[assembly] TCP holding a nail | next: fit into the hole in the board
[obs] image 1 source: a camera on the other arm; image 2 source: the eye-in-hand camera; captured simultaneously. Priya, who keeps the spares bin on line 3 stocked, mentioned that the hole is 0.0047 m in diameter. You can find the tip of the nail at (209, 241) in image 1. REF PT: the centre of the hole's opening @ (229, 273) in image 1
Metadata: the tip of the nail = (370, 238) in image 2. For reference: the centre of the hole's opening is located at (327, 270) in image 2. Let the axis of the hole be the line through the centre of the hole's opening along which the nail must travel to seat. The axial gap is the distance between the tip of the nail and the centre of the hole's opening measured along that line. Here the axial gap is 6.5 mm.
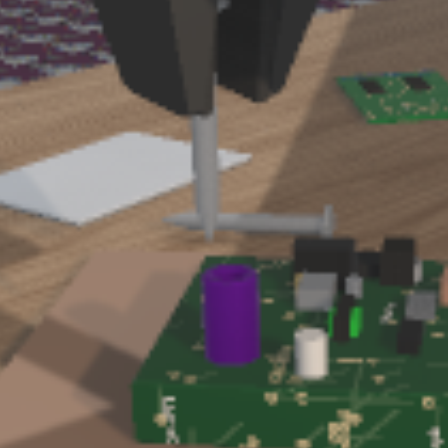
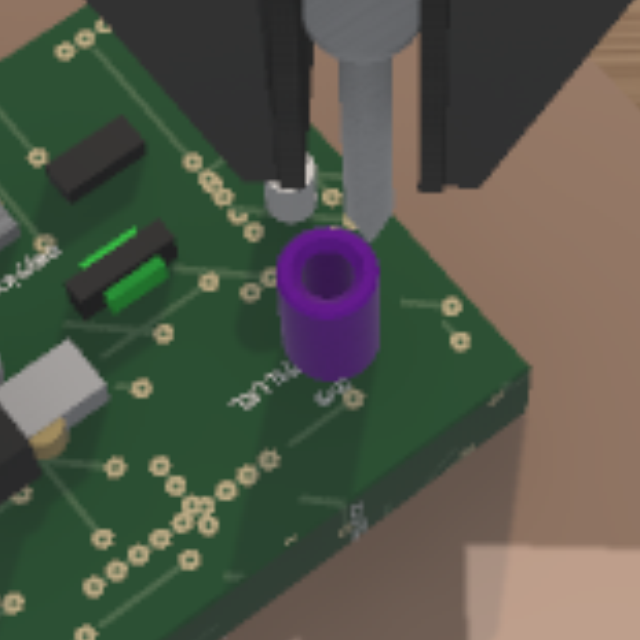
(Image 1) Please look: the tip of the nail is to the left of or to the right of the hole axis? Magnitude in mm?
Left, 3.0 mm

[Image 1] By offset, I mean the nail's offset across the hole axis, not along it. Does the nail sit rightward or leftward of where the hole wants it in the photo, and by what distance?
Leftward, 3.0 mm

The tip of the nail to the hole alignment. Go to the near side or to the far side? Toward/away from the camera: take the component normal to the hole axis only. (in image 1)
Far side

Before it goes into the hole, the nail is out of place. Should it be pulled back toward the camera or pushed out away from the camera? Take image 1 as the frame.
Pushed out
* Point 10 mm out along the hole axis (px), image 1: (227, 214)
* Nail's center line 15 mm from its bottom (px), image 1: (205, 150)
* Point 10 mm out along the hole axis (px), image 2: (323, 219)
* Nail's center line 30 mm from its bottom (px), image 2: (364, 63)
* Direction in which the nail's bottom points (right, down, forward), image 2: [-0.01, 0.45, 0.89]
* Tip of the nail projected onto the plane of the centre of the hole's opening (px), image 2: (371, 270)
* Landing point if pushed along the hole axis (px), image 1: (211, 279)

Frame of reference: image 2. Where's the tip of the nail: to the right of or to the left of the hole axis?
Right

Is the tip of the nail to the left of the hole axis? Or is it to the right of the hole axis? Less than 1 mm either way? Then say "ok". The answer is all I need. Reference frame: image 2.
Right
